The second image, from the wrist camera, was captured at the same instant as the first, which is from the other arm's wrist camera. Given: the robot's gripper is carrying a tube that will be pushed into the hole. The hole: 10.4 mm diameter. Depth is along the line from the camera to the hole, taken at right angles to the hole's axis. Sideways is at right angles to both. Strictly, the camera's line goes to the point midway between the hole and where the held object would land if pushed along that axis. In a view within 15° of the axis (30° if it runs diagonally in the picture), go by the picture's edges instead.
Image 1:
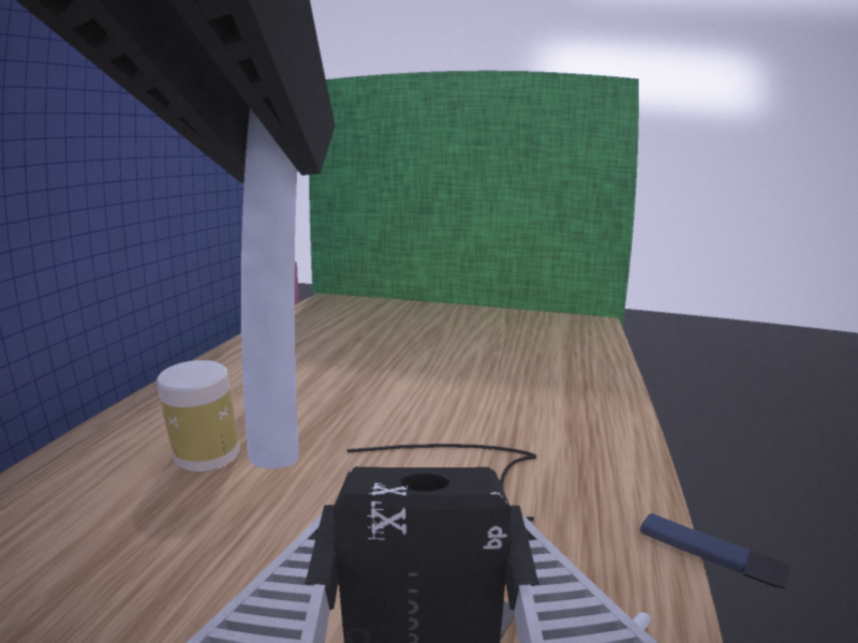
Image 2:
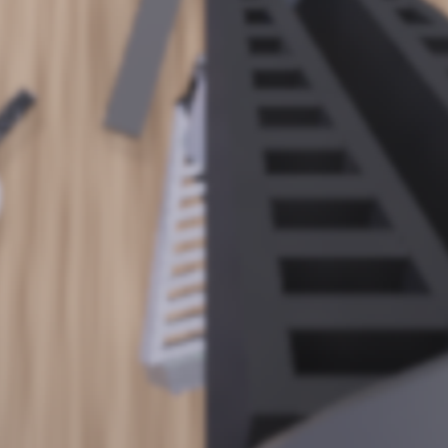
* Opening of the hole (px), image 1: (424, 482)
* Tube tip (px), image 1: (274, 460)
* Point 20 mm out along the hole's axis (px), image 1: (424, 390)
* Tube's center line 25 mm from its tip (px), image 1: (268, 324)
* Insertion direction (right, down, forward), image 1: [0.00, 1.00, 0.05]
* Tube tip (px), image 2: (204, 145)
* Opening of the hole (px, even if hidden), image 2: (292, 76)
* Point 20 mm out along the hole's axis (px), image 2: (316, 29)
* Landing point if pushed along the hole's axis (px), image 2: (197, 163)
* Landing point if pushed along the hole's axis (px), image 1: (277, 505)
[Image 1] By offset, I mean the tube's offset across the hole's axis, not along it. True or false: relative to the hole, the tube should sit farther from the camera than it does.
True
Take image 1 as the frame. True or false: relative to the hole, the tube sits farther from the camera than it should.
False
